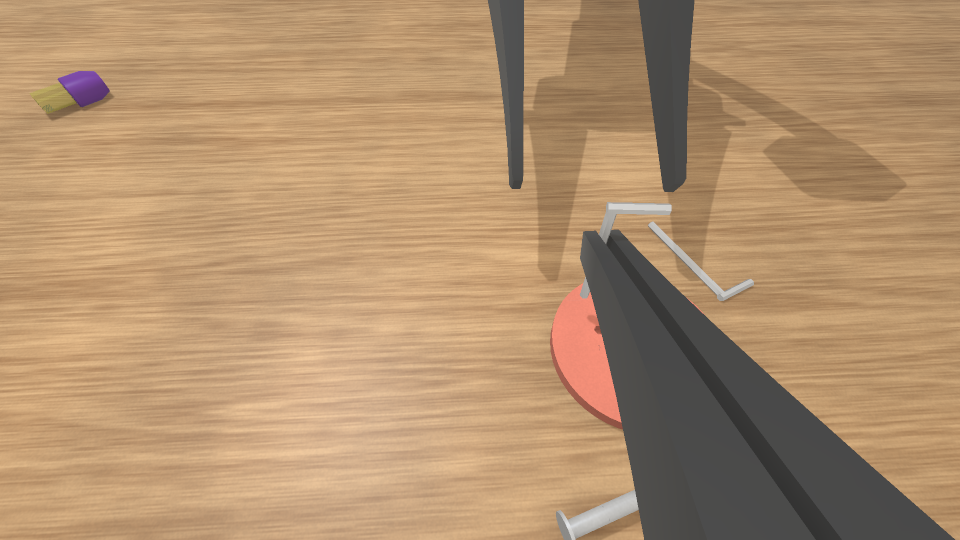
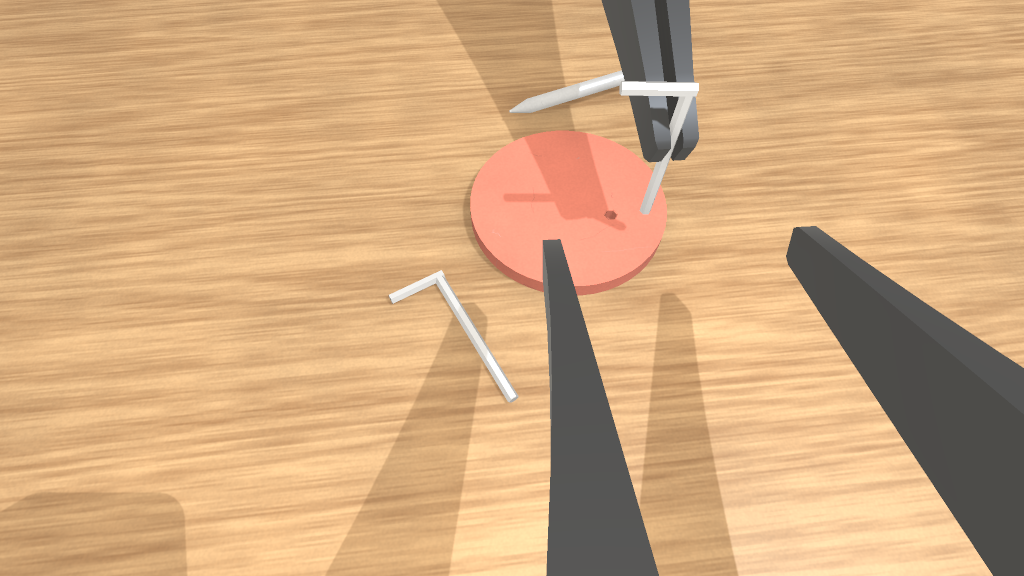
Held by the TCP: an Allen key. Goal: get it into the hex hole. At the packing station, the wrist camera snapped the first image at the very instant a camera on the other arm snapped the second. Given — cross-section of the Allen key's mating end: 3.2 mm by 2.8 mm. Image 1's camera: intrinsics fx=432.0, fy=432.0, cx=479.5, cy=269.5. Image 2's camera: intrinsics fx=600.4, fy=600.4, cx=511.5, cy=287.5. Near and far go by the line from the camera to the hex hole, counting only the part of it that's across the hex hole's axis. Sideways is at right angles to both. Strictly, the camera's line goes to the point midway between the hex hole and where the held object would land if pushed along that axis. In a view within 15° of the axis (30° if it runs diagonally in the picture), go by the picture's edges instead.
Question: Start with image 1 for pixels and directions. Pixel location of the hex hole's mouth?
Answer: [599, 329]
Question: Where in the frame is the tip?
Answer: [584, 295]
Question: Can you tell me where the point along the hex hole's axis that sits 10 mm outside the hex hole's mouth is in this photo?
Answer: [606, 315]
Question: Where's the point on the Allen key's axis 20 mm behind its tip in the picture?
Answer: [595, 260]
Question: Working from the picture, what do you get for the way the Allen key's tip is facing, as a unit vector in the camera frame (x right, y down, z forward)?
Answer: [0.01, 0.60, 0.80]
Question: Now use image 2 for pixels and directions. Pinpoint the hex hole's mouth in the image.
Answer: [610, 214]
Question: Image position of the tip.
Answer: [644, 210]
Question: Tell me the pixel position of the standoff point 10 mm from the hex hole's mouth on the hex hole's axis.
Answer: [616, 193]
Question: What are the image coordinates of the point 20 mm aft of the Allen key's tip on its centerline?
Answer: [662, 162]
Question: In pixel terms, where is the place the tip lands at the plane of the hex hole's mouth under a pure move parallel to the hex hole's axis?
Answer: [637, 233]
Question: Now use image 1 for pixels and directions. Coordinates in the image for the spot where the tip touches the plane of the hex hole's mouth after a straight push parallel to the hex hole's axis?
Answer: [578, 311]
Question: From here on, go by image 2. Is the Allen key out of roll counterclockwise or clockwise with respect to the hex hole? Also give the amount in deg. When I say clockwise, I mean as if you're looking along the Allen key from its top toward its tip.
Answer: Can't tell exactly from this view: probably between 8 degrees clockwise and 21 degrees counterclockwise. A closer look or another angle would help.
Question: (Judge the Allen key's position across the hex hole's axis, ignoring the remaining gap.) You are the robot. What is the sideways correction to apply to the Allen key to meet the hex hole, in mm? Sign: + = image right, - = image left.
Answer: -9 mm
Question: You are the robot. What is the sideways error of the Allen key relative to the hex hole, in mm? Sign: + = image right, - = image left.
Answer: +9 mm
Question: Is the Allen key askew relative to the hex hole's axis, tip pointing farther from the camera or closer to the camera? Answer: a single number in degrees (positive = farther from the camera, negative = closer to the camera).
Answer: 0
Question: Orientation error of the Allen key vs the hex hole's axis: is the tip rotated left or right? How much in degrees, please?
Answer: 1 degree left
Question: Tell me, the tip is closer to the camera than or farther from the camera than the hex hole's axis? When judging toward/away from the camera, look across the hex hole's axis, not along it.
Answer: Closer
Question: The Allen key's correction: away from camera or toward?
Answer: Away from the camera.
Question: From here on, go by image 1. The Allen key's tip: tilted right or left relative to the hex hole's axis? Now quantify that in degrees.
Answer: 1 degree right
